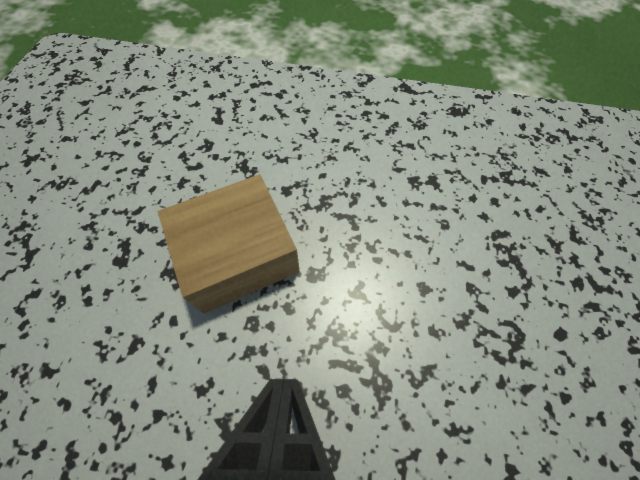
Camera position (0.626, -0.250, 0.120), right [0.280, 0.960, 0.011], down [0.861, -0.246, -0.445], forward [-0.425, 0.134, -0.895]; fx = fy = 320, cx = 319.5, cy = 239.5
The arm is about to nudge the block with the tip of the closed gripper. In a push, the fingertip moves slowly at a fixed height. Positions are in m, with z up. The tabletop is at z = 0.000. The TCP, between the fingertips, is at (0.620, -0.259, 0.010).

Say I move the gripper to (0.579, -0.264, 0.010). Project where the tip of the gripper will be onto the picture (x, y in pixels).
(244, 272)

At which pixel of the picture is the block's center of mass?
(232, 243)

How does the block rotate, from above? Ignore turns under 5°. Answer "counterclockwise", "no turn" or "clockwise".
no turn

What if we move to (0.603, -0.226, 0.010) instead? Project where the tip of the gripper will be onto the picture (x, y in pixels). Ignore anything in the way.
(364, 306)
